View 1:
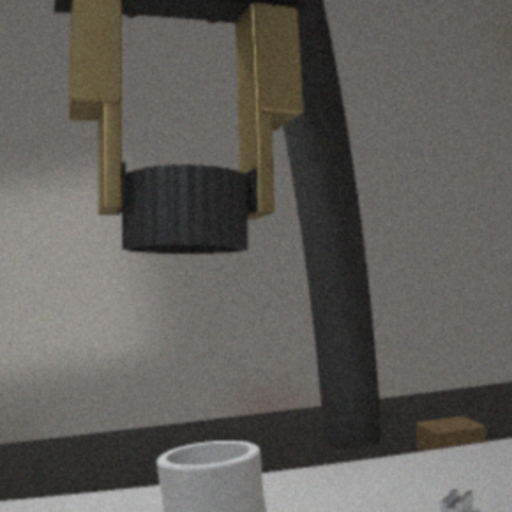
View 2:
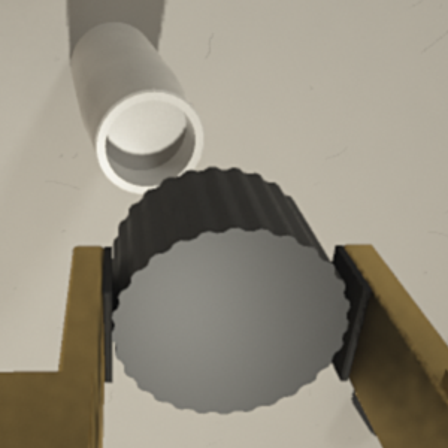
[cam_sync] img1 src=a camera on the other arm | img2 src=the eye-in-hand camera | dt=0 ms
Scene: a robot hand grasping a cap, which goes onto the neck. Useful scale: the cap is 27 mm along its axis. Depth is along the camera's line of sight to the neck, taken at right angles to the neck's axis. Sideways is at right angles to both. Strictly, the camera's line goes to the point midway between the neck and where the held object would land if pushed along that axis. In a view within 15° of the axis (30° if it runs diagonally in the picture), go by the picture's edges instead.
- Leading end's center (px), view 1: (185, 249)
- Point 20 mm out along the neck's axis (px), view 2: (161, 168)
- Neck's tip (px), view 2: (150, 145)
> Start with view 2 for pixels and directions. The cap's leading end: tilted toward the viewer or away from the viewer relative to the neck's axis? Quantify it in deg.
Away, 4°
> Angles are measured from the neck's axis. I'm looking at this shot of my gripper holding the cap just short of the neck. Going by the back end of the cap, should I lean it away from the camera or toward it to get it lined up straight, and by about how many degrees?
Away from the camera, 4°
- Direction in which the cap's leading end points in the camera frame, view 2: [-0.01, -0.50, 0.86]
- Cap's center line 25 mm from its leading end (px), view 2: (227, 324)
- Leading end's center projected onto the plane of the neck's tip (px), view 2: (150, 136)
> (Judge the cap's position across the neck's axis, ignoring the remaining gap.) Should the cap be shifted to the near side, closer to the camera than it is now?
No
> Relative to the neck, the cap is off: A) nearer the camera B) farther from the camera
A
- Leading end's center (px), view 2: (209, 256)
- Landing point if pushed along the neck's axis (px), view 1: (210, 455)
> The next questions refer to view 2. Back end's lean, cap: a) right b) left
b
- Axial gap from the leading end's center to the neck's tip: 77.2 mm
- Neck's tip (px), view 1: (208, 453)
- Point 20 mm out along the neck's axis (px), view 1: (202, 402)
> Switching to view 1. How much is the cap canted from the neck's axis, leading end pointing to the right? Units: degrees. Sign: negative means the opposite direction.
-7
